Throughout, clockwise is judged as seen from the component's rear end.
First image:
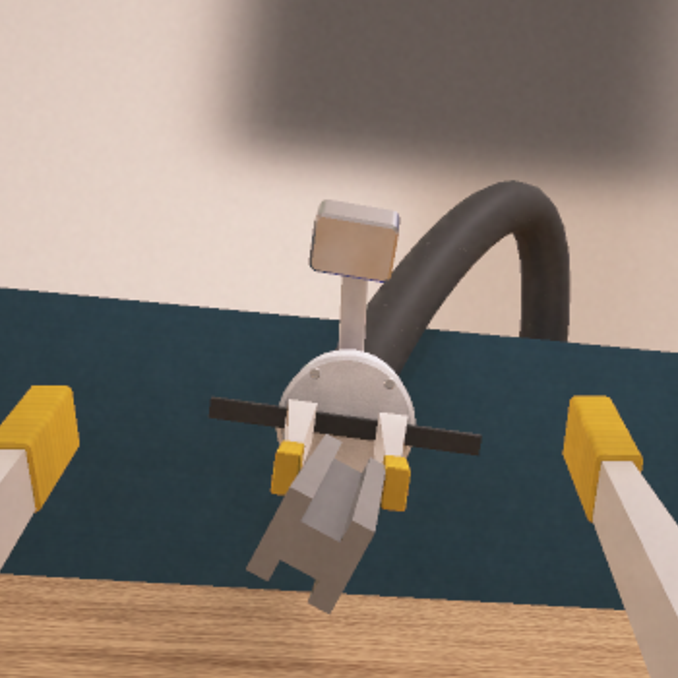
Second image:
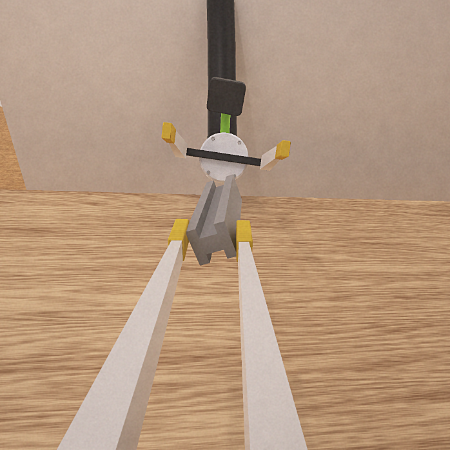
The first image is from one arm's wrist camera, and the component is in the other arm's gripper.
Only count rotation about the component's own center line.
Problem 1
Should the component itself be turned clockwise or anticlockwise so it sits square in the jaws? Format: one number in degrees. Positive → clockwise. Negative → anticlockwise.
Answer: 19.9
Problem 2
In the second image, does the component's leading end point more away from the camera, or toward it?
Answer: away
